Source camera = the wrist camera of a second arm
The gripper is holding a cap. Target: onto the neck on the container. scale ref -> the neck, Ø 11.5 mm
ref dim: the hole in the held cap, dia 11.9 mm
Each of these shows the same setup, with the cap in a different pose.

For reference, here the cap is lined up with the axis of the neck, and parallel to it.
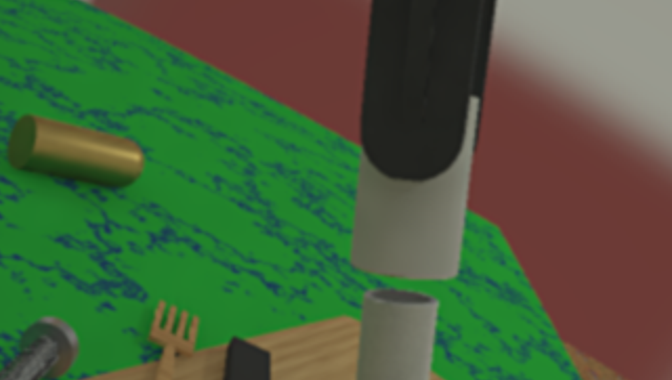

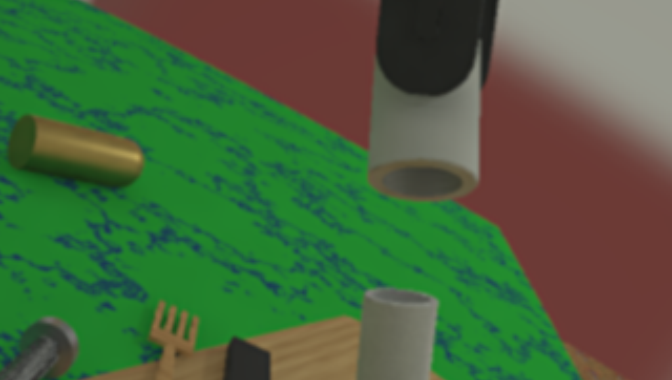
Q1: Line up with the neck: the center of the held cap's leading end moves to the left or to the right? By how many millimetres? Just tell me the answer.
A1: 1.4 mm left

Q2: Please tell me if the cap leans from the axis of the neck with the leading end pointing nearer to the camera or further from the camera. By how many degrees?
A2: 26 deg nearer

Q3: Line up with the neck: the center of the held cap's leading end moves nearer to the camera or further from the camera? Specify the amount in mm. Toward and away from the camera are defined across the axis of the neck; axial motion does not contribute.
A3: 1.2 mm further

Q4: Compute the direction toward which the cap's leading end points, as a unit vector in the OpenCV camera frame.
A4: [-0.03, 0.99, -0.15]

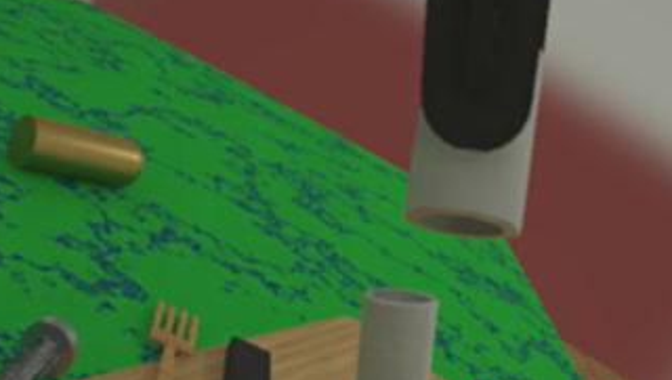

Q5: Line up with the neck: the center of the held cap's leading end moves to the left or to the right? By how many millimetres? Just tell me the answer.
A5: 7.6 mm left

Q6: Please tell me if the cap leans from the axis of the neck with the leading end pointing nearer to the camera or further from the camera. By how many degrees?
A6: 18 deg nearer

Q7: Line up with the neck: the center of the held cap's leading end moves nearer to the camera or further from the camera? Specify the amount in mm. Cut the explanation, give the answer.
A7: 10.0 mm further

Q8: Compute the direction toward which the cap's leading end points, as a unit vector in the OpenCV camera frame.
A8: [-0.15, 0.99, -0.02]

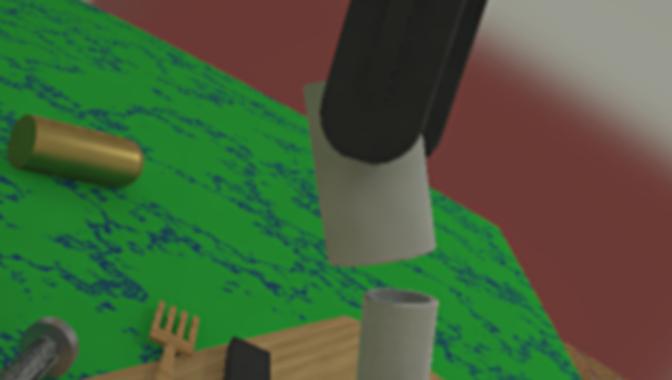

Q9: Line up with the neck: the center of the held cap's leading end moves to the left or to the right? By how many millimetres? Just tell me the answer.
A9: 3.5 mm right

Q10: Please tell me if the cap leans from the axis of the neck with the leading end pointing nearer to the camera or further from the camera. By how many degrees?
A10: 1 deg further

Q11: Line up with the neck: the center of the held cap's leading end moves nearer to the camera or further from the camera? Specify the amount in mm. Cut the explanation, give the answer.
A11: 0.2 mm further

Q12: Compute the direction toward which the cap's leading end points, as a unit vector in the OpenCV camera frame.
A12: [0.12, 0.94, 0.31]

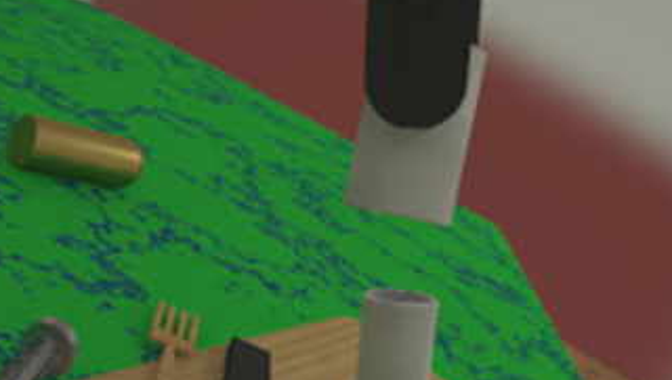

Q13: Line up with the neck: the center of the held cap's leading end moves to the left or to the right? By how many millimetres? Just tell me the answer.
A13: 2.0 mm right

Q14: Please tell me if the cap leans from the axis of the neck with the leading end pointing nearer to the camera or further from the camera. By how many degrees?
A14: 6 deg nearer

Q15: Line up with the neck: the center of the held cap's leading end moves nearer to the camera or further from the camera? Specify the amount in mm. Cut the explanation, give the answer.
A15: 0.4 mm nearer

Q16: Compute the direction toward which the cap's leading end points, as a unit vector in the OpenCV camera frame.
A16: [-0.21, 0.96, 0.19]

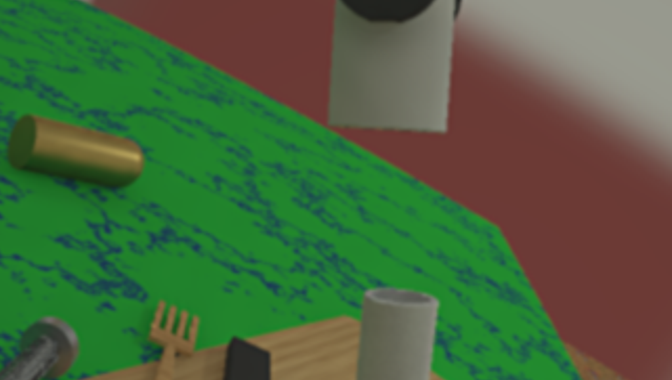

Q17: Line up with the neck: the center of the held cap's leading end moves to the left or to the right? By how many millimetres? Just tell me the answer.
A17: 4.6 mm right

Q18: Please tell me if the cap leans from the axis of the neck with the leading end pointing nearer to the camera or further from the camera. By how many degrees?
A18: 0 deg

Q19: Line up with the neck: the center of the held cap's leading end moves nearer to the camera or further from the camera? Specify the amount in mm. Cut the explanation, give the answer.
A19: 7.0 mm further

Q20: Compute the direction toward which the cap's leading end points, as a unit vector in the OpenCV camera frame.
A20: [-0.07, 0.95, 0.29]

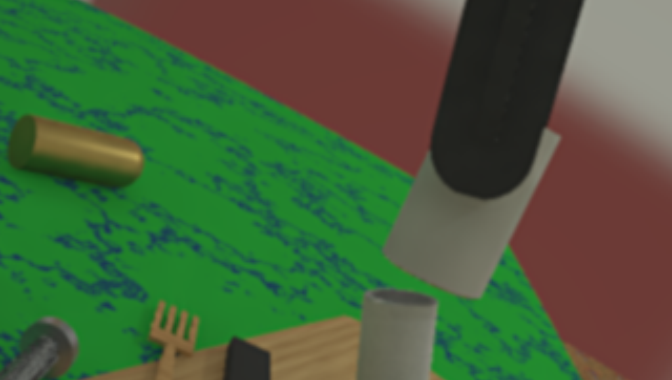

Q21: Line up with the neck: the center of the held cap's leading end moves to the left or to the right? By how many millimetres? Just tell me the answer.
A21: 4.2 mm left

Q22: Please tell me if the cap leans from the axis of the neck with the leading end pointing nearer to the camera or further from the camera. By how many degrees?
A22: 1 deg further

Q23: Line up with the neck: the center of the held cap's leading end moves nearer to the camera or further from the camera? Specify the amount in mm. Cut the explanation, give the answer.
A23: 1.7 mm further

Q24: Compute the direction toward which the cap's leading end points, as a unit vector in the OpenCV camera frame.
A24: [-0.43, 0.86, 0.29]

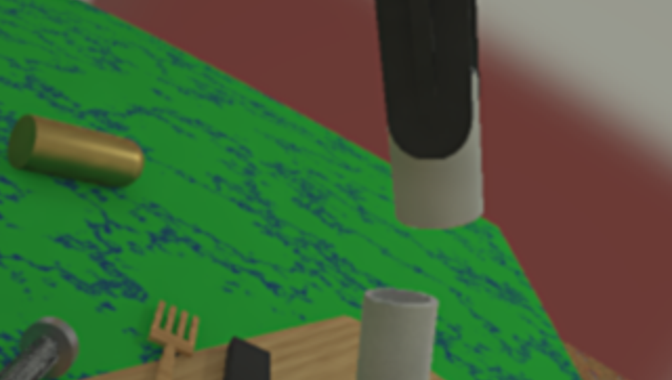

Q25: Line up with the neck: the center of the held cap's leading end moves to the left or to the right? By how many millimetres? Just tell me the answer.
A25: 4.8 mm left

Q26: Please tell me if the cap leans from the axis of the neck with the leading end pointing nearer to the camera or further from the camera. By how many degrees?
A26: 16 deg further

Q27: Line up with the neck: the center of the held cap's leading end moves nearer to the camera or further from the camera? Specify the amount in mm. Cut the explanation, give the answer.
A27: 30.2 mm nearer

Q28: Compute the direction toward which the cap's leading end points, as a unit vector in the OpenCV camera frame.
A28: [0.06, 0.84, 0.54]
